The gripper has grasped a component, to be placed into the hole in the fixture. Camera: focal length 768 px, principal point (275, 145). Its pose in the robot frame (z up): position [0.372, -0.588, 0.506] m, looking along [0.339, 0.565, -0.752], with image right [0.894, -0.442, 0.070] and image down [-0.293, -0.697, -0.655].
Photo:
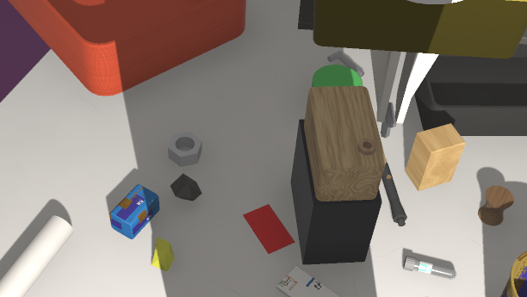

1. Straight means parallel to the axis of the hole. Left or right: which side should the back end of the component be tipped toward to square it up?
Right
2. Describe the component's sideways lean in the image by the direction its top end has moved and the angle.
Left, 3.2°
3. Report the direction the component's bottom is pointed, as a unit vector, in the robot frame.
[0.22, 0.16, -0.96]
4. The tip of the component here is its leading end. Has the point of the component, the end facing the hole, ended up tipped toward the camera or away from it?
Away from it
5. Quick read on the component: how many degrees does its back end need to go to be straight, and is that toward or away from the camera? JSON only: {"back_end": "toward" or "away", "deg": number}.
{"back_end": "away", "deg": 15.5}
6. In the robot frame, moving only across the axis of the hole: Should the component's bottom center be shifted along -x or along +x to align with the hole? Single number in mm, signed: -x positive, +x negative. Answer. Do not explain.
+9.4
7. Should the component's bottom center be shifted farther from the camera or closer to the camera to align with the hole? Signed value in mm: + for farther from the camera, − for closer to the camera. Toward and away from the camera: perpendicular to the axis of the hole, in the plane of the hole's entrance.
-3.3
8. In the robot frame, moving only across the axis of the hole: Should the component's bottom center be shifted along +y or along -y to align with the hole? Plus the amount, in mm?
+y, 3.9 mm
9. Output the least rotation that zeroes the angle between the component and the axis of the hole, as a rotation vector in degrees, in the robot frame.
[-9, 13, 0]
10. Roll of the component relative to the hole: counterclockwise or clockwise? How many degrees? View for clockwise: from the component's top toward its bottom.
Hard to tell from this view: somewhere between 4.0° clockwise and 30.0° counterclockwise. I'd look again from closer, or from another side.
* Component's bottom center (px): (384, 134)
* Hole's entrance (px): (367, 144)
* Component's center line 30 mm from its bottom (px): (388, 112)
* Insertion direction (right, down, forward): [-0.07, 0.65, 0.75]
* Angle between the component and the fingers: 3.5°
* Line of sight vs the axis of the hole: 42.4°
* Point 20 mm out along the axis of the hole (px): (372, 124)
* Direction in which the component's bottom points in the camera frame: [0.06, 0.45, 0.89]
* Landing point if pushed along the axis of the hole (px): (382, 144)
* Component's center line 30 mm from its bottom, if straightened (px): (393, 103)
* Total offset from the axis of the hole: 10.2 mm
